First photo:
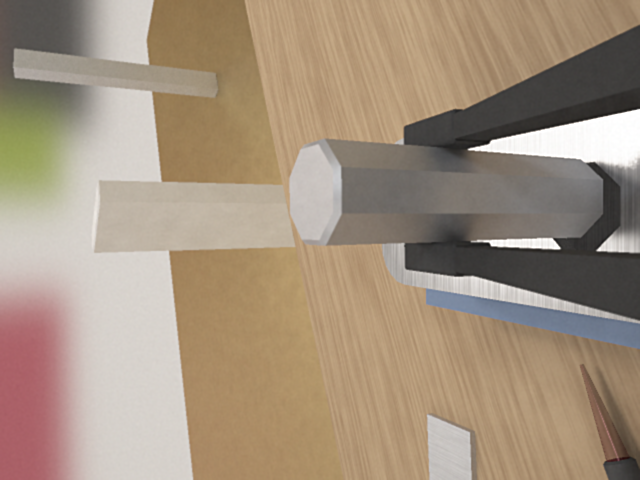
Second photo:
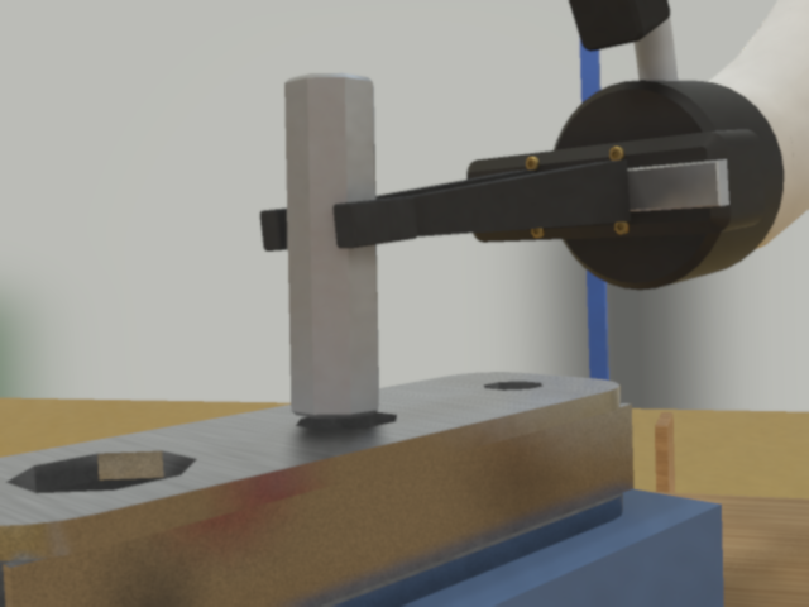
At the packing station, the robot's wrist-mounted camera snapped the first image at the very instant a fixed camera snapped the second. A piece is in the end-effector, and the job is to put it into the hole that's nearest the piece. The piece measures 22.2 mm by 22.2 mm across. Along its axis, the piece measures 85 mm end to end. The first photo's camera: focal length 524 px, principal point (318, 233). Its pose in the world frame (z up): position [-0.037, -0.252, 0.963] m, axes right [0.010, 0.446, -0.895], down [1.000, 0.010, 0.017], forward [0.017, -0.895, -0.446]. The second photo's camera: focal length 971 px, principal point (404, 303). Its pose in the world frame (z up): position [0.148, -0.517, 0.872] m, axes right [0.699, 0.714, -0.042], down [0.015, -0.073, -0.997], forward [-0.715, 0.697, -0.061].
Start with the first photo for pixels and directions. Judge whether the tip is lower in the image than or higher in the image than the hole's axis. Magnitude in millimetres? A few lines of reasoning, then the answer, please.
Tip at (569, 198), hole at (578, 207)
Gap along the axis ≈ 2.0 mm
Pushed straight in, it lands at (573, 198)
Its miss has a component of 8.7 px up in the image
Scale that way ≈ 3.44 px/mm
Offset = 8.7 / 3.44 = 2.5 mm
=> higher, 2.5 mm

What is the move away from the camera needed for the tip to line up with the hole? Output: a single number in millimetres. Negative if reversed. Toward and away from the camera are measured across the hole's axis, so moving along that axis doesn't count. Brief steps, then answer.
The first photo: tip at (569, 198), hole at (578, 207)
The second photo: tip at (336, 412), hole at (347, 420)
Let g be the gap along the axis, d the offset away from the first photo's camera, and s the offset downward in the first photo
s ≈ -2.5 mm
In the first photo it looks 2.4 mm out along the axis: 0.6 g + 0.8 d + 0.01 s = 2.4
In the second photo it looks 2.1 mm out along the axis: 0.98 g - 0.11 d - 0.14 s = 2.1
Solving: g = 2.0 mm, d = 1.6 mm
=> -1.6

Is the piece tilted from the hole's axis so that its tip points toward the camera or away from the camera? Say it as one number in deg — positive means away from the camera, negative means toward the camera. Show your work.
If it were straight, the piece would be seen about 38° from end-on
It's seen about 36° from end-on
Its tail end leans 38 - 36 = 2° toward the camera, so its tip points away from the camera
=> 2
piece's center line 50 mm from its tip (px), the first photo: (436, 196)
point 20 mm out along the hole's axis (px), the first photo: (528, 207)
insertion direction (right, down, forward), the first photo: [0.89, -0.02, 0.45]
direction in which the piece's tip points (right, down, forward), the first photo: [0.88, -0.02, 0.48]
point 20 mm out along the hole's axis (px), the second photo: (343, 342)
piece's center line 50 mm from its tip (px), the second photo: (332, 218)
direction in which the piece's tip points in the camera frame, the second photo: [0.02, 1.00, 0.04]
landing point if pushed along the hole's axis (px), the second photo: (336, 419)

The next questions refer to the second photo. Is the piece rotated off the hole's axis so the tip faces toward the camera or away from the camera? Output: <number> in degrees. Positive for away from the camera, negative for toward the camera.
-1
